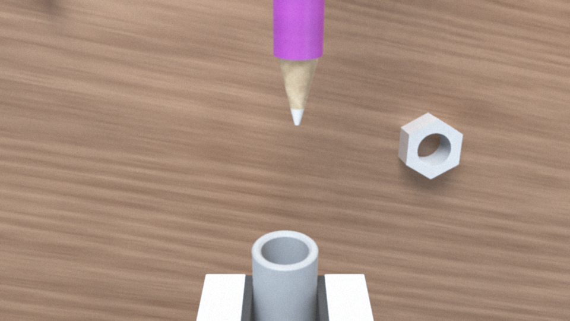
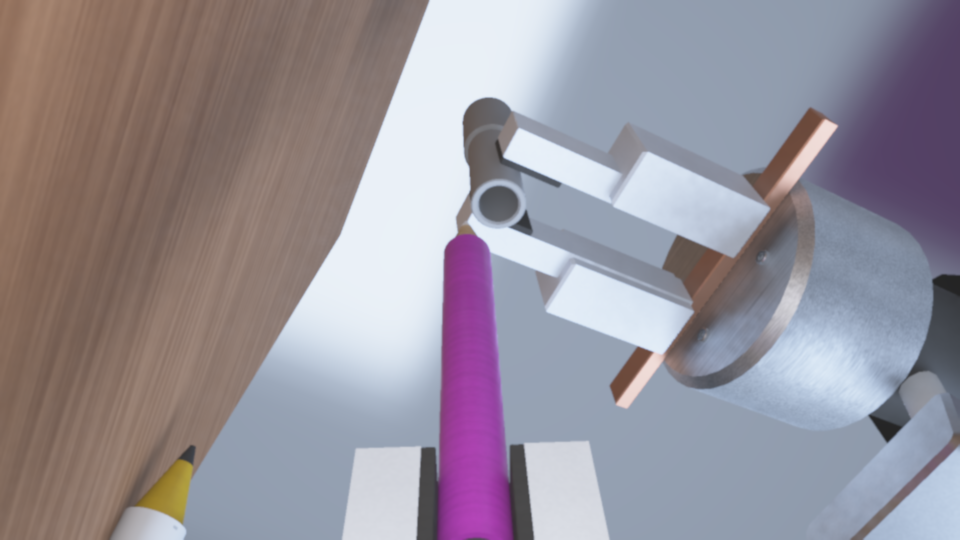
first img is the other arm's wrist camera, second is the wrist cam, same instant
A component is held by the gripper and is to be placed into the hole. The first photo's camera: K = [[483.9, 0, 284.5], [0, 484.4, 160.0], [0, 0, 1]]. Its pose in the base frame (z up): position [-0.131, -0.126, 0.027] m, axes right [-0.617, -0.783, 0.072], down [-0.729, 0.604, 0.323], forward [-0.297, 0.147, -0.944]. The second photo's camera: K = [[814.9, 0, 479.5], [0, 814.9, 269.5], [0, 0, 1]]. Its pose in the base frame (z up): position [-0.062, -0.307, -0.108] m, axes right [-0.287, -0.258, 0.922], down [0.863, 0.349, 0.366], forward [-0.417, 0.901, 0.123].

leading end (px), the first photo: (297, 124)
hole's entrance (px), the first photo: (284, 248)
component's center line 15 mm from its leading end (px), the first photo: (297, 64)
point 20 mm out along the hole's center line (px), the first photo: (284, 176)
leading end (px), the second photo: (466, 222)
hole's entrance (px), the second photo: (498, 204)
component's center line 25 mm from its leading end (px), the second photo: (467, 270)
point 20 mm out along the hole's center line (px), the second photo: (502, 236)
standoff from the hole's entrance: 28.0 mm
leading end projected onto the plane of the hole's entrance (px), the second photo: (464, 179)
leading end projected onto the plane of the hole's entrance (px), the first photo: (296, 220)

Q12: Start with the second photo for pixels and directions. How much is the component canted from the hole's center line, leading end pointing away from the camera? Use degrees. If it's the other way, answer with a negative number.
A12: 0

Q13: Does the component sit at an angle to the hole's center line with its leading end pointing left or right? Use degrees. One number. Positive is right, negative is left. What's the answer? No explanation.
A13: 0

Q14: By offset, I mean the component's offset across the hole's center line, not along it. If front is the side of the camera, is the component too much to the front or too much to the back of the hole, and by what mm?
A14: Too much to the front, 9.2 mm.

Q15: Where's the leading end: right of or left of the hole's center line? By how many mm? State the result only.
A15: 9.5 mm left

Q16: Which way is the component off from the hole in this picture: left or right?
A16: left

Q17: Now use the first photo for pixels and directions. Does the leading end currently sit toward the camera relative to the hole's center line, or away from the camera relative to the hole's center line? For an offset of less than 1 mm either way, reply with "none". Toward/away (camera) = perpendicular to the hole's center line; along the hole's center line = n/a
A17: away

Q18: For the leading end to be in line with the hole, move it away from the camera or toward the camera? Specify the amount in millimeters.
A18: 13.0 mm toward
